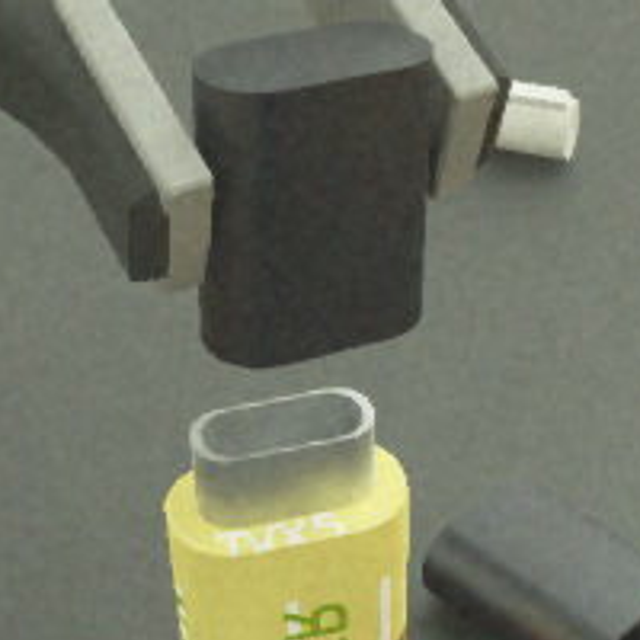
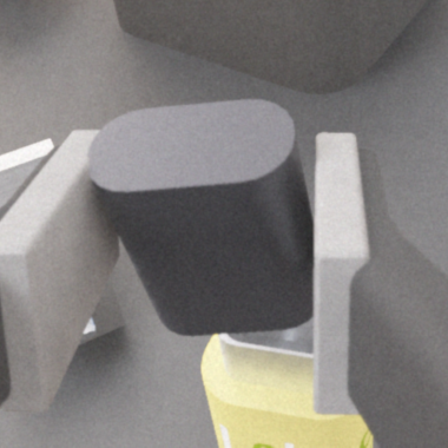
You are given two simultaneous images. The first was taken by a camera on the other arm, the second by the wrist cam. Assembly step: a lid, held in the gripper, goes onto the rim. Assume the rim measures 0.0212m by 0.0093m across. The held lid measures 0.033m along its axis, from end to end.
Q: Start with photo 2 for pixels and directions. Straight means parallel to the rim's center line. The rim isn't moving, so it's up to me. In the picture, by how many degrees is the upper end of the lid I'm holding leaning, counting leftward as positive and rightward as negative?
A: 5°

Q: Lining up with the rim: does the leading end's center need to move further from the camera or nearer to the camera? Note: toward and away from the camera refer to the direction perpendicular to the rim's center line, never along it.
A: further

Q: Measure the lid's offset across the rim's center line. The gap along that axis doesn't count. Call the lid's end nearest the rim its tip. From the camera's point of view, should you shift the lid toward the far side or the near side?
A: The far side

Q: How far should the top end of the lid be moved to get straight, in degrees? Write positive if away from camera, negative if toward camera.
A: +4°

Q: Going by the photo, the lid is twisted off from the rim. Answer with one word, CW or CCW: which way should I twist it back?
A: CW

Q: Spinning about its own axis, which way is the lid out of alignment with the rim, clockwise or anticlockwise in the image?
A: It's out anticlockwise.

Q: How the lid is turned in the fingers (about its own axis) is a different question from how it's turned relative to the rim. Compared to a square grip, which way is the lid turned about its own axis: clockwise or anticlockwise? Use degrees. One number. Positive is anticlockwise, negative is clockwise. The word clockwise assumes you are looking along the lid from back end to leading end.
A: 1
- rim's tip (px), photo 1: (282, 424)
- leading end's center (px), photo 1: (312, 324)
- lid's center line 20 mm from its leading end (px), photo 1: (313, 165)
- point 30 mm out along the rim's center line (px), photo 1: (269, 207)
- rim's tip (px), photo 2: (281, 326)
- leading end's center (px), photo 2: (241, 293)
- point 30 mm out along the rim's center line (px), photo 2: (266, 194)
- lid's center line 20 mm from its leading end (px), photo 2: (212, 209)
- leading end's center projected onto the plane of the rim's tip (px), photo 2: (248, 337)
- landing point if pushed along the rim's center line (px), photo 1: (315, 400)

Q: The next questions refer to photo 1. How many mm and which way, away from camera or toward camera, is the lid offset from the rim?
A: 4 mm away from the camera.

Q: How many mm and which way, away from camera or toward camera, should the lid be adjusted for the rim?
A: 4 mm toward the camera.
